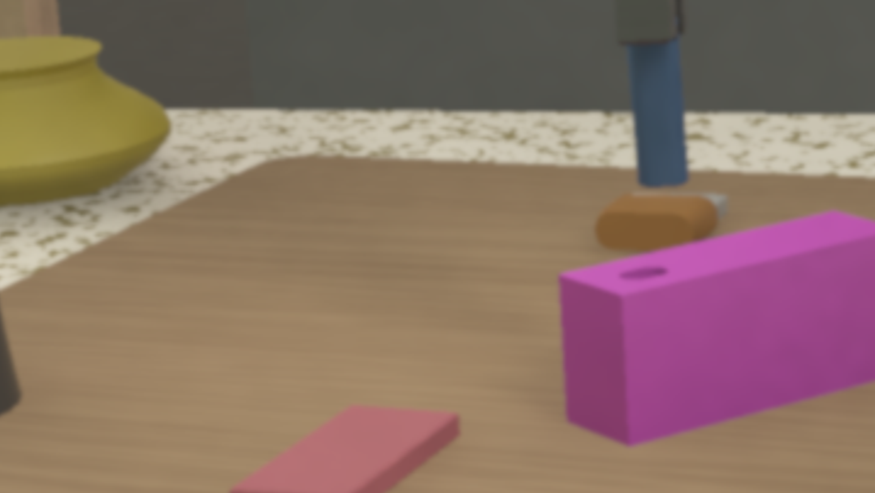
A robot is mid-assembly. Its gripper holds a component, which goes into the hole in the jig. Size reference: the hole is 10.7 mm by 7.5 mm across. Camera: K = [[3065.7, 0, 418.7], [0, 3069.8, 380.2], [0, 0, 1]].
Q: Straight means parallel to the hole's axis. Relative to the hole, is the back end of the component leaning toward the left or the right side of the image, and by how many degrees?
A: Toward the left side, 2 degrees
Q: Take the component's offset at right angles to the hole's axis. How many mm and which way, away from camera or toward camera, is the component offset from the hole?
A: 4 mm away from the camera.
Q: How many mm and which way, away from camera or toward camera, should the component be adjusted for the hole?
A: 4 mm toward the camera.
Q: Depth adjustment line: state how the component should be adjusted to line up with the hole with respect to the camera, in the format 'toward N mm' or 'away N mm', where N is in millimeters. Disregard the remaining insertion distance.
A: toward 4 mm
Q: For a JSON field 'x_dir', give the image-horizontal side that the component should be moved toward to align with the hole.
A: left
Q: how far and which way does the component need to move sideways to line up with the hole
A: 5 mm left
